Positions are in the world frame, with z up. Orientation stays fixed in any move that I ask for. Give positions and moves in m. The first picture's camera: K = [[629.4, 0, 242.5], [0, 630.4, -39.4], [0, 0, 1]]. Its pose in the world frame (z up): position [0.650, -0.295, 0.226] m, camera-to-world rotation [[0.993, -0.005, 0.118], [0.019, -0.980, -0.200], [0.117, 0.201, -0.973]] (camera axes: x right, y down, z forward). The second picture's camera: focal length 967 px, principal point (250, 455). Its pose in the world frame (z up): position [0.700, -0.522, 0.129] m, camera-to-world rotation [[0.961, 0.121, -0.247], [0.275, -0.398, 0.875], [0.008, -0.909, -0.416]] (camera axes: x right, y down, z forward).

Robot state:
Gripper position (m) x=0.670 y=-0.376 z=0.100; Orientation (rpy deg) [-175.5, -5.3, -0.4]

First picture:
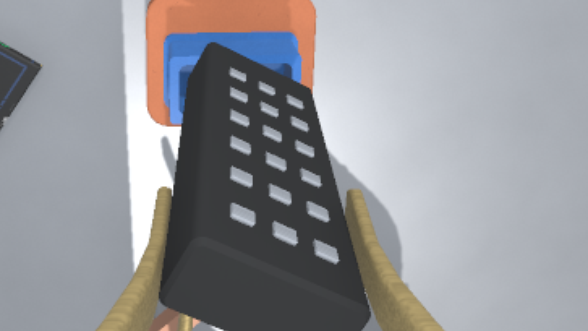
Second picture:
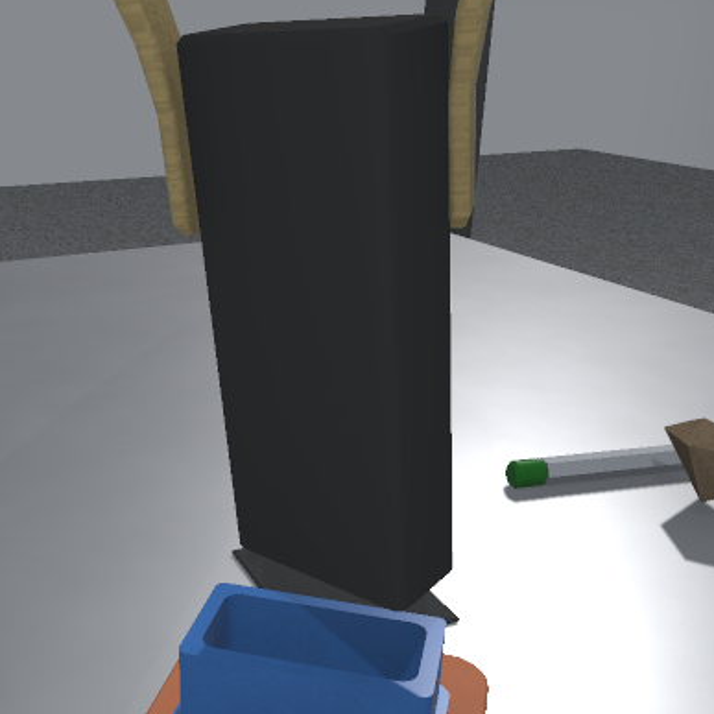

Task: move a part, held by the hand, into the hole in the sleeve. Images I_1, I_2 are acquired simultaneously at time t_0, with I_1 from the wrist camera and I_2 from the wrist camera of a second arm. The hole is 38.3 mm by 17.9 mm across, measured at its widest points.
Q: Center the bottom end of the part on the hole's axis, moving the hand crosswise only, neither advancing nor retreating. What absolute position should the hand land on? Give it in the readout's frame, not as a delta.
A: x=0.667 y=-0.382 z=0.100
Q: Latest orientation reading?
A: [-175.5, -5.3, -0.4]
